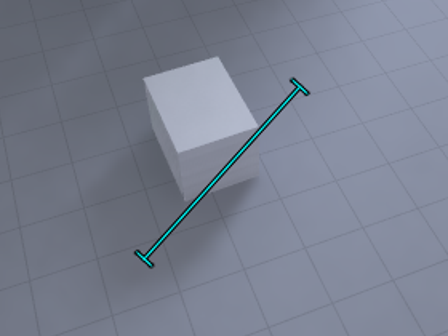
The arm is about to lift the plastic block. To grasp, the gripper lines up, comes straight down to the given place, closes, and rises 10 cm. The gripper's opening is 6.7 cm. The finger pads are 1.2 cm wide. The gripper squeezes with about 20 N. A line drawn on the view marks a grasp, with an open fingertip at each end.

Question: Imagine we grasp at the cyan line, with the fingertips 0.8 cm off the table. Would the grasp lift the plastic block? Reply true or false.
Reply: false
